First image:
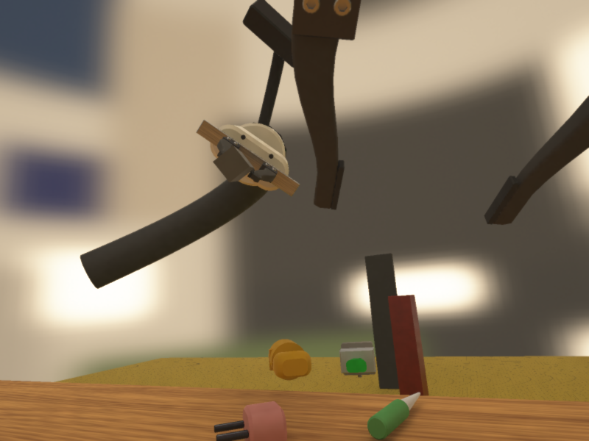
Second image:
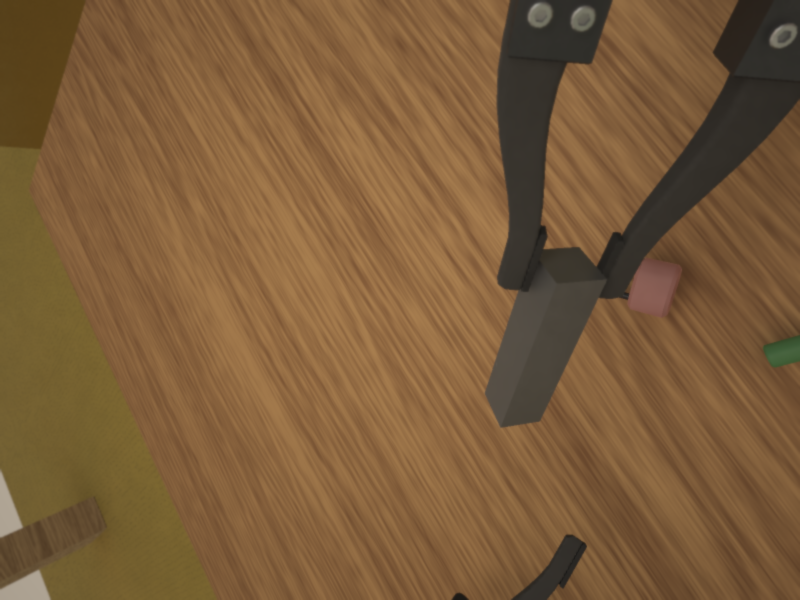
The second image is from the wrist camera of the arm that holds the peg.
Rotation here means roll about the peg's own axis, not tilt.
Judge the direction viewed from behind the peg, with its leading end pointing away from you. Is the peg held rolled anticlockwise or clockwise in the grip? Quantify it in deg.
17.9 degrees anticlockwise

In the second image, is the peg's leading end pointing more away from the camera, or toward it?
away
